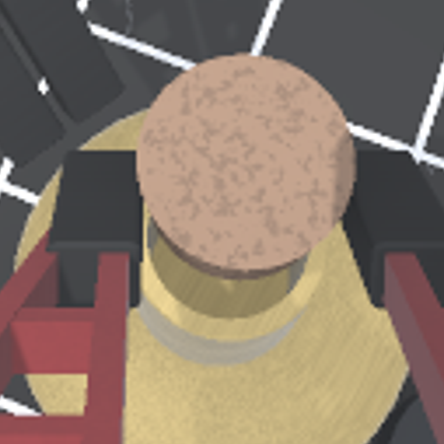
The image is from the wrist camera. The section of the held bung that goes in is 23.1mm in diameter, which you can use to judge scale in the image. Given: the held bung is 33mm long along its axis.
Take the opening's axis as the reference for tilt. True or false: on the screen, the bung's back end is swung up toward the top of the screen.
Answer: False
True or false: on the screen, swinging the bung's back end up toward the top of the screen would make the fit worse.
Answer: False
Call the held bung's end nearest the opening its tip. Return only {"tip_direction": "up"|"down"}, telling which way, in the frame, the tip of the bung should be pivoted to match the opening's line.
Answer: {"tip_direction": "down"}
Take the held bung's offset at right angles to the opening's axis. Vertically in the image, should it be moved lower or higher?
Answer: Lower
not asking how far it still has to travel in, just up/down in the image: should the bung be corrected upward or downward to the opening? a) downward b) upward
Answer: a
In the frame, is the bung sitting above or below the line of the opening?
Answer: Above
